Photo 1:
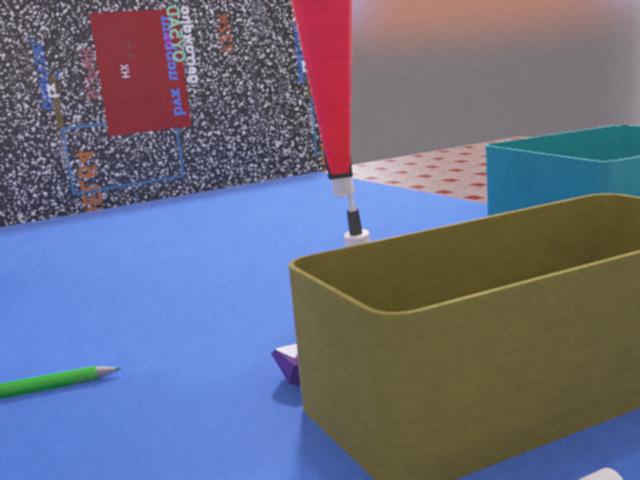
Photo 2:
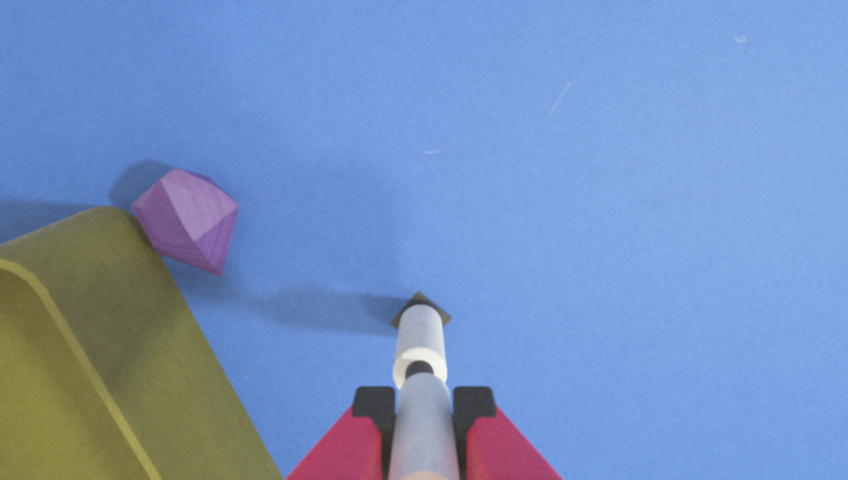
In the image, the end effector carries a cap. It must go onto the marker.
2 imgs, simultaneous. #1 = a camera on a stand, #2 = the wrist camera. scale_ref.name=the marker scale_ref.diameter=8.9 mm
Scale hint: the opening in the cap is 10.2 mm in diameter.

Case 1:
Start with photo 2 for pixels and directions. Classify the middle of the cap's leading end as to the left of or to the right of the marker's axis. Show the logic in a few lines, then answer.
Leading end at (424, 397), marker at (419, 409)
Gap along the axis ≈ 0.4 mm
Pushed straight on, it lands at (424, 397)
Its miss has a component of 4.8 px to the right
Scale that way ≈ 3.82 px/mm
Offset = 4.8 / 3.82 = 1.3 mm
Answer: right

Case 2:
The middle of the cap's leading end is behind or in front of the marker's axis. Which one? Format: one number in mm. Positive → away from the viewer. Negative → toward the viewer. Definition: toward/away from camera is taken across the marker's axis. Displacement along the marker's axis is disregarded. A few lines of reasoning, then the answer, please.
Photo 2: leading end at (424, 397), marker at (419, 409)
Photo 1: leading end at (344, 194), marker at (350, 194)
Let g be the gap along the axis, d the offset away from photo 2's camera, and s the offset to the right in photo 2
s ≈ 1.2 mm
In photo 2 it looks -3.0 mm out along the axis: 0.39 g + 0.92 d - 0.01 s = -3.0
In photo 1 it looks 0.7 mm out along the axis: 0.96 g + 0.01 d + 0.28 s = 0.7
Solving: g = 0.4 mm, d = -3.4 mm
Answer: -3.4

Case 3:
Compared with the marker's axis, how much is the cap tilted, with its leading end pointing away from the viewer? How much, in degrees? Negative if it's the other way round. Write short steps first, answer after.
Leading end at (424, 397)
30 mm back along its center line: (423, 446)
If it were straight, that would be at (424, 450)
The difference has a component of 4.6 px toward the viewer
At about 4.41 px/mm, that's 4.6 / 4.41 = 1.0 mm
Its tail end leans asin(1.0 / 30) = 2° that way, so its leading end points away from the viewer
Answer: 2
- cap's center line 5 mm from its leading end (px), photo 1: (343, 186)
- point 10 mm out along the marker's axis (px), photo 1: (347, 179)
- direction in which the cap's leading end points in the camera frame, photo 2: [0.00, -0.10, 0.99]
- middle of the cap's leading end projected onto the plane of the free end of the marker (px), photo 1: (344, 194)
